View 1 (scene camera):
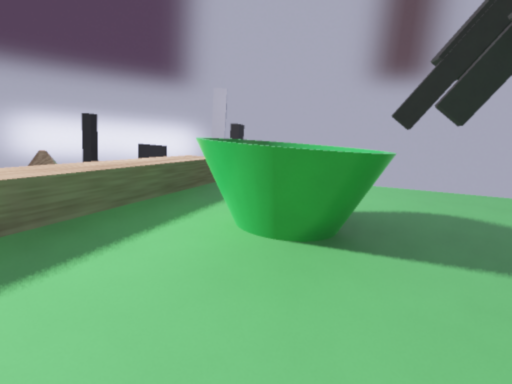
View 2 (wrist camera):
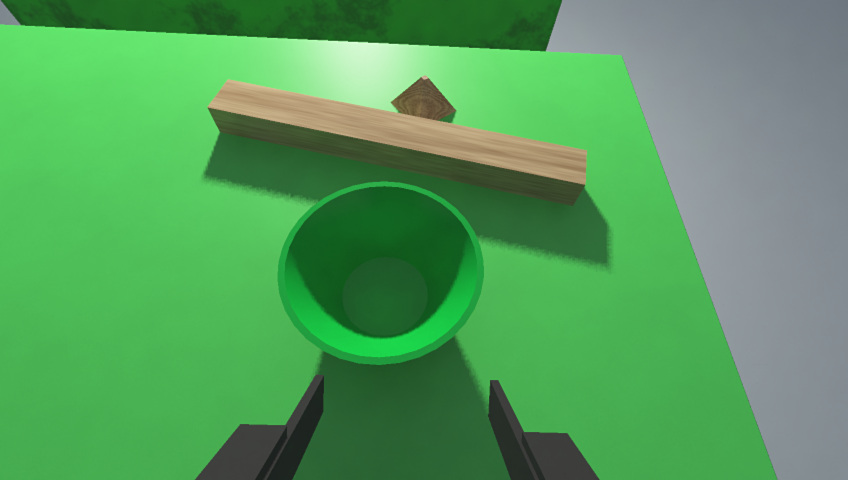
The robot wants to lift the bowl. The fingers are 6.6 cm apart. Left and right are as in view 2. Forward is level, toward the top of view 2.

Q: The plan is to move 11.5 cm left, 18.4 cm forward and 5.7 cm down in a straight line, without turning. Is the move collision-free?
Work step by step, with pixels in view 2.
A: Path of the gripper's tip: (406, 395) to (255, 147)
Height above the table: 6.5 cm to 0.8 cm
After 13.0 cm, a finger hits the bowl at (356, 208).
Answer: No
